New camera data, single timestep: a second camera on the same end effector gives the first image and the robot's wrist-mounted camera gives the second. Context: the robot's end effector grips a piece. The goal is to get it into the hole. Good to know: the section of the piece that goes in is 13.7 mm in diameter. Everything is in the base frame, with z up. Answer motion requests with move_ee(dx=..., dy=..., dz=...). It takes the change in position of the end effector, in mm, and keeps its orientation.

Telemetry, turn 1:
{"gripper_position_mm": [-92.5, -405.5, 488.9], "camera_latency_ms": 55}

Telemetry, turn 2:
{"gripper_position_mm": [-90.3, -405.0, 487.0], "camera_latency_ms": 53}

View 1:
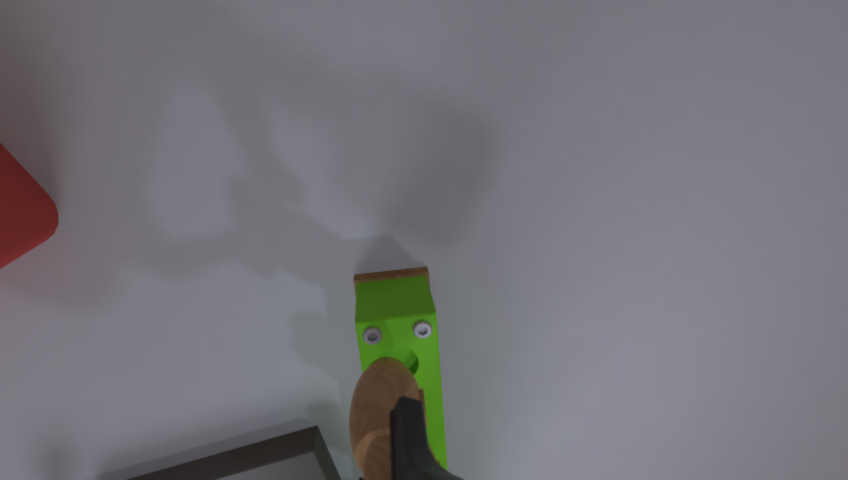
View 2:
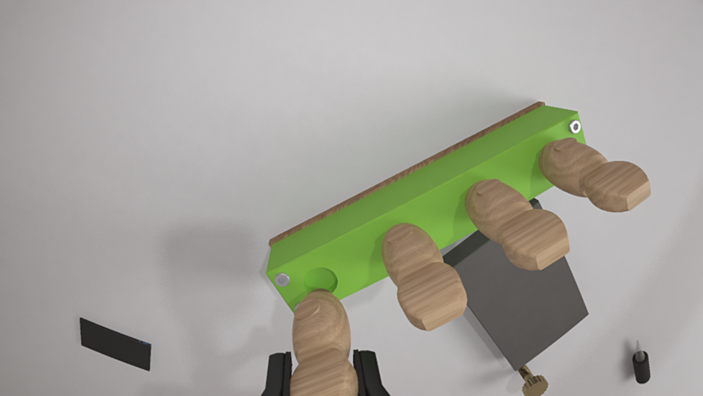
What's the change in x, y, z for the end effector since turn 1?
[2.2, 0.5, -1.9]
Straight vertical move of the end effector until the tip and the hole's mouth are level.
move_ee(dx=0.0, dy=0.0, dz=-7.6)
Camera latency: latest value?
53 ms
